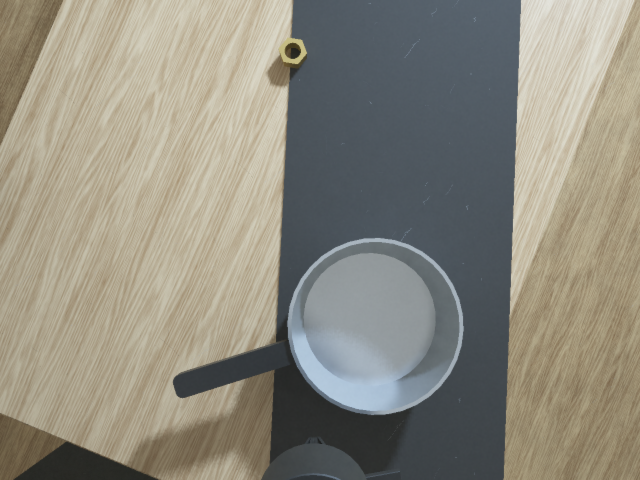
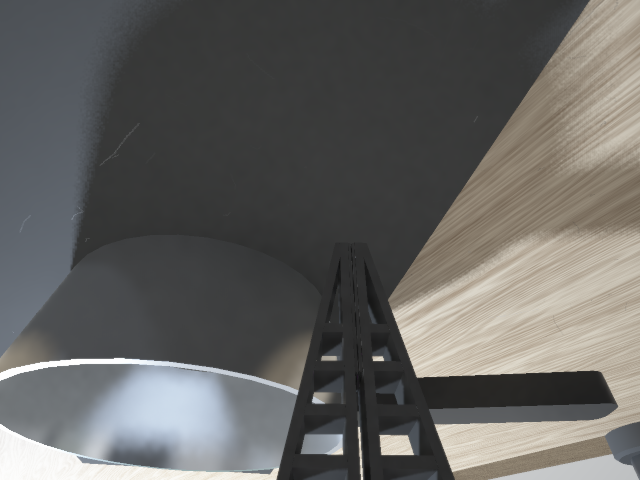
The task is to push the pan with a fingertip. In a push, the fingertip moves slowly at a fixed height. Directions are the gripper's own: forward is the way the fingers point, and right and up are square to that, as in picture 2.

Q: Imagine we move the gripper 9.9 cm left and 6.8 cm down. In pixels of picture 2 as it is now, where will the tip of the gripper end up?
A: [117, 349]

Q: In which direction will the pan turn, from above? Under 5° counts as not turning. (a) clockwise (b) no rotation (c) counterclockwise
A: c

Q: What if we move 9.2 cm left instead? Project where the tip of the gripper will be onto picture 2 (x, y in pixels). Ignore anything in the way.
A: [58, 252]

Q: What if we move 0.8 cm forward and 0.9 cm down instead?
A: [346, 254]

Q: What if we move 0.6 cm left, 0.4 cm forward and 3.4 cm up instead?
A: [334, 158]
